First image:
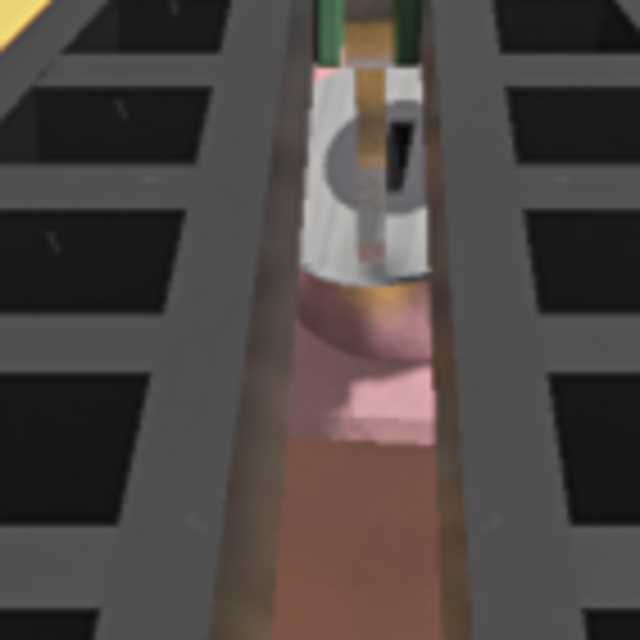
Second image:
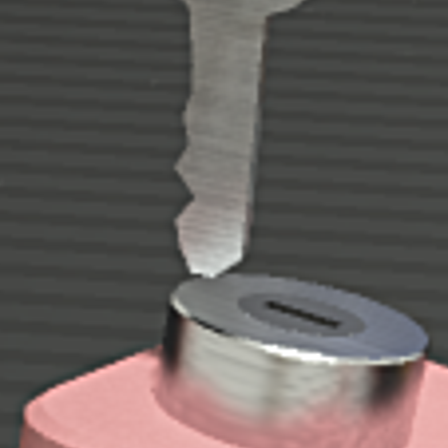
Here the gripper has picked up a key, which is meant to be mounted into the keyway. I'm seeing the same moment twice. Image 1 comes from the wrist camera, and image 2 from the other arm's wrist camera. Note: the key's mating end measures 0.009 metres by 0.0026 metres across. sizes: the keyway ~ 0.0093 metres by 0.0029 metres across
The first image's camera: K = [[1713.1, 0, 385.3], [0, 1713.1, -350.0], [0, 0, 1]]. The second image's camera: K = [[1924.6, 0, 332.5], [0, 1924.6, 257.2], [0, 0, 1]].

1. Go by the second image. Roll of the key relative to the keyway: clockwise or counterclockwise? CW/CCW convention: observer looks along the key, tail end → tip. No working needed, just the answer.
Counterclockwise

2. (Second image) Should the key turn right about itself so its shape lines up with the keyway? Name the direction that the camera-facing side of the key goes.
No

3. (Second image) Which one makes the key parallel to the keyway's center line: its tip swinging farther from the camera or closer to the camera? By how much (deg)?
9.7° closer

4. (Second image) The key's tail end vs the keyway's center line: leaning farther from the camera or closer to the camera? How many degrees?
9.7° closer

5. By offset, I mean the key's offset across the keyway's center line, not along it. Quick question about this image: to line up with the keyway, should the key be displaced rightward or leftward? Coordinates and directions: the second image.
It should be displaced rightward.

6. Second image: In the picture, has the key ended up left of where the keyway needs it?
Yes

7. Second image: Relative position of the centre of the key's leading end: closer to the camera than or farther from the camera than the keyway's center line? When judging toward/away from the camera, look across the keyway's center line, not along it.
Farther

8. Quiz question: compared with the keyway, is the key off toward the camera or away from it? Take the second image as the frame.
Away from it
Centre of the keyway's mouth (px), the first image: (395, 156)
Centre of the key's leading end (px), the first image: (371, 250)
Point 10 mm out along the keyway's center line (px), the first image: (377, 87)
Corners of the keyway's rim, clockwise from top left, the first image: (389, 121), (416, 121), (402, 193), (373, 193)
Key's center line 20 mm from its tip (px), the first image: (370, 107)
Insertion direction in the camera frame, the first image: [0.18, 0.84, 0.52]
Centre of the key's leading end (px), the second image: (205, 270)
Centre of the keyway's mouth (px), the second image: (301, 314)
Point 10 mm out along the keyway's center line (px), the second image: (318, 231)
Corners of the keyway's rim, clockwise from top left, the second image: (260, 305), (271, 301), (343, 324), (333, 328)
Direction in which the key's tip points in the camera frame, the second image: [-0.11, 0.91, 0.40]
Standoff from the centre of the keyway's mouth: 1.7 mm
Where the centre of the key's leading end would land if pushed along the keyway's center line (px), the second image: (203, 284)
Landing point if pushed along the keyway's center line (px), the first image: (375, 262)
